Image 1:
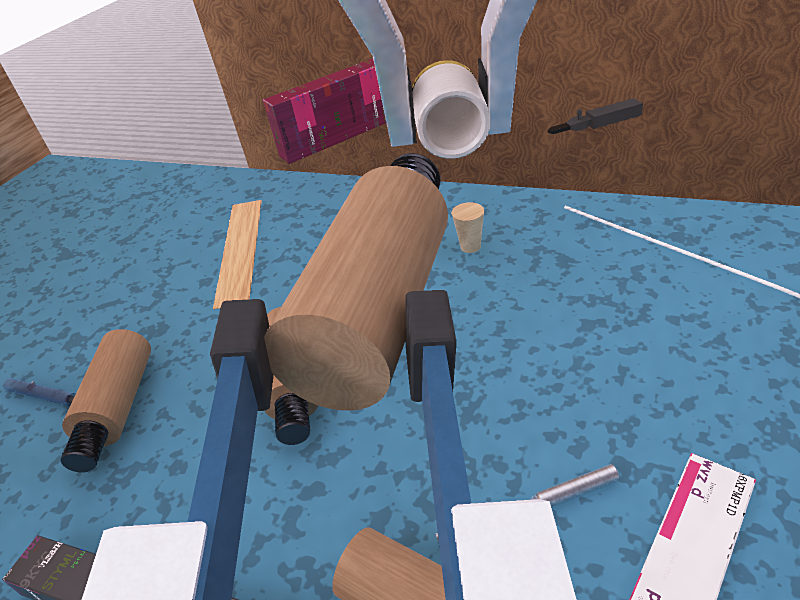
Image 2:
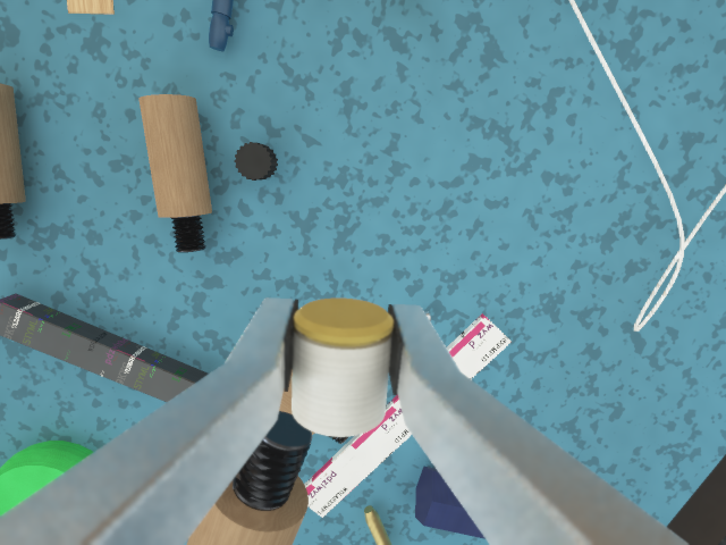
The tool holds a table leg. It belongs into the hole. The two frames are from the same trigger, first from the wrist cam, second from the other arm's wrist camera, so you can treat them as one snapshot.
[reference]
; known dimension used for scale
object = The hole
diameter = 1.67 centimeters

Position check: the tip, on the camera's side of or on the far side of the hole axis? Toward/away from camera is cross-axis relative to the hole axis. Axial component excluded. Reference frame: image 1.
far side
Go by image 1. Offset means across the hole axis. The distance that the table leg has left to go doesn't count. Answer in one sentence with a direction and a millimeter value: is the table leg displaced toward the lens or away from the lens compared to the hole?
It is displaced 7 mm away from the lens.
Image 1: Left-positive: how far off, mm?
14 mm
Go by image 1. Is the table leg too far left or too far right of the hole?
left
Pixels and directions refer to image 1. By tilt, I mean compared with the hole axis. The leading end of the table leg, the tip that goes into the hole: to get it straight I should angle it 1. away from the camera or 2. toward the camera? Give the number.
2
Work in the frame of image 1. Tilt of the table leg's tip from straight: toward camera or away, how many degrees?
Away, 5.1°
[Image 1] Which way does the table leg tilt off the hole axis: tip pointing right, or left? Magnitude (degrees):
17.4 degrees right
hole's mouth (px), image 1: (454, 125)
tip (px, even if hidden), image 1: (414, 176)
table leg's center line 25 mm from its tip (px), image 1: (392, 223)
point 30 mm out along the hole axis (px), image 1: (469, 178)
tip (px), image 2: (284, 427)
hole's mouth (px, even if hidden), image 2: (338, 408)
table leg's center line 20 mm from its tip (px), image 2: (259, 491)
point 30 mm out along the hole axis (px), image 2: (332, 514)
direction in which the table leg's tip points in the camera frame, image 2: [0.37, -0.91, -0.17]
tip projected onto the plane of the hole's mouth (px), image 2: (285, 388)
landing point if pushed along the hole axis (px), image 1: (411, 157)
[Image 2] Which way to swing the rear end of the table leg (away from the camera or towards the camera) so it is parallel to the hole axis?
away
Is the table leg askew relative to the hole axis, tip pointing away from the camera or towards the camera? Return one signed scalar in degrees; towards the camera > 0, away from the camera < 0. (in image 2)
-2.0
